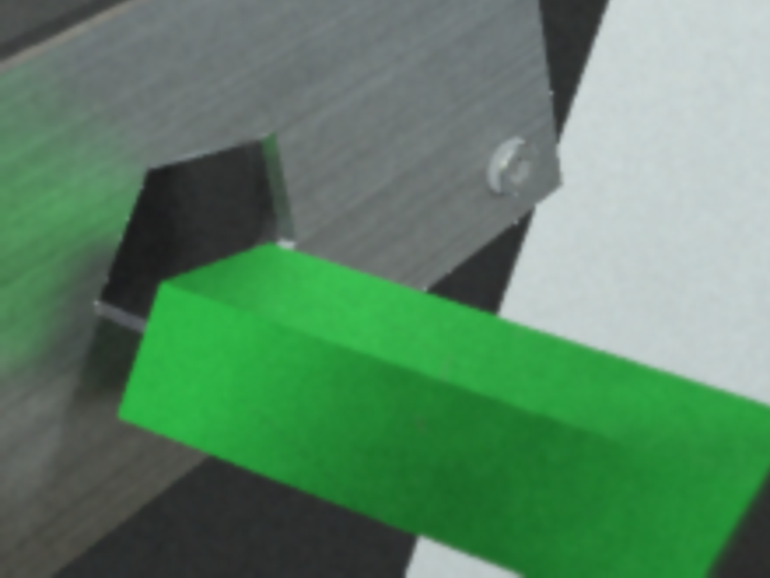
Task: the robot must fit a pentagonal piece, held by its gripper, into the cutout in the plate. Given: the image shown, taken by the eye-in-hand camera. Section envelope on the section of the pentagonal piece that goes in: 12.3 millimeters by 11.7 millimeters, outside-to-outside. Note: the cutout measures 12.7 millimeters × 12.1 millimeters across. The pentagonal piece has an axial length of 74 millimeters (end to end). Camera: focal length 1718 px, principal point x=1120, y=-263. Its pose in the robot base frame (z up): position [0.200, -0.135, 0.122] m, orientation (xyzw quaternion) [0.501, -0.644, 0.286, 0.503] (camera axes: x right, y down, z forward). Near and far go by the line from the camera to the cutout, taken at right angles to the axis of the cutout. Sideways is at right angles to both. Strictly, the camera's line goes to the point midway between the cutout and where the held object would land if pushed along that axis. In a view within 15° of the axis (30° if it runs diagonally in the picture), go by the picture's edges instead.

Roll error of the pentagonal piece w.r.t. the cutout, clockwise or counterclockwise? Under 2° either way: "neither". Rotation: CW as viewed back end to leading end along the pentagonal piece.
neither
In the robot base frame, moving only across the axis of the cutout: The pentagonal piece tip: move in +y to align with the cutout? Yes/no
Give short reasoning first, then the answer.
Move down in the image ≈ -5.2 mm, along [-0.61, 0.79, -0.07]
Move away from the camera ≈ -1.3 mm, along [-0.80, -0.60, 0.05]
y: -5.2 × 0.79 + -1.3 × -0.6 = -3.3 mm
Answer: No
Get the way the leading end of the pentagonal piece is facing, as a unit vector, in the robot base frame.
[-0.03, -0.04, -1.00]
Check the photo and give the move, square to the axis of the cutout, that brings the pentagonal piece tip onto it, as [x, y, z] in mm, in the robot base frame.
[4.1, -3.4, 0.3]
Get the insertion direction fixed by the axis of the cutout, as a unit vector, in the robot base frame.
[0.00, -0.08, -1.00]
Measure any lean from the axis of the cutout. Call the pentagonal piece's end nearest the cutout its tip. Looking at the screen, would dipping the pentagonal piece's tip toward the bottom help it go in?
No
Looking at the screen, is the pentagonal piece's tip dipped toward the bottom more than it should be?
Yes
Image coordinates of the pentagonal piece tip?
x=208, y=343
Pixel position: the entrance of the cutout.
x=205, y=240
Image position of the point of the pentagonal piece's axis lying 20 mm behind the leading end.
x=460, y=434
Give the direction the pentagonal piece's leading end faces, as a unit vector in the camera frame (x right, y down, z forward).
[-0.92, -0.12, 0.38]
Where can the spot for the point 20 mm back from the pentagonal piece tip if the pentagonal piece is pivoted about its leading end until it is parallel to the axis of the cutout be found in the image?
x=451, y=451
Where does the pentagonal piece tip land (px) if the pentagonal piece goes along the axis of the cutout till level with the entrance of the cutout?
x=169, y=326
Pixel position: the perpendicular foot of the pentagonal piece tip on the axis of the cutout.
x=243, y=255
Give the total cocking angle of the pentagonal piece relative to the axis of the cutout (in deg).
3
